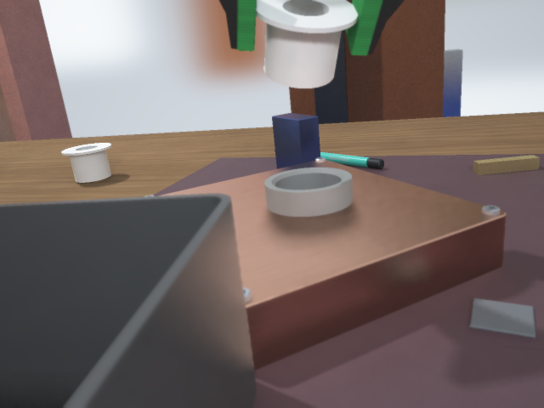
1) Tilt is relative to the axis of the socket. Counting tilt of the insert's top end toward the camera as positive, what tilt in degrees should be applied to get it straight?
-24°

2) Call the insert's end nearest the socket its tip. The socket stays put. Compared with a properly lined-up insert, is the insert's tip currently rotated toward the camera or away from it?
The tip is rotated 24° away from the camera.

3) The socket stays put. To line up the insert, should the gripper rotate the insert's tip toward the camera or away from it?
Rotate the tip 24° toward the camera.

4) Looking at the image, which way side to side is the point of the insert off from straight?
Left
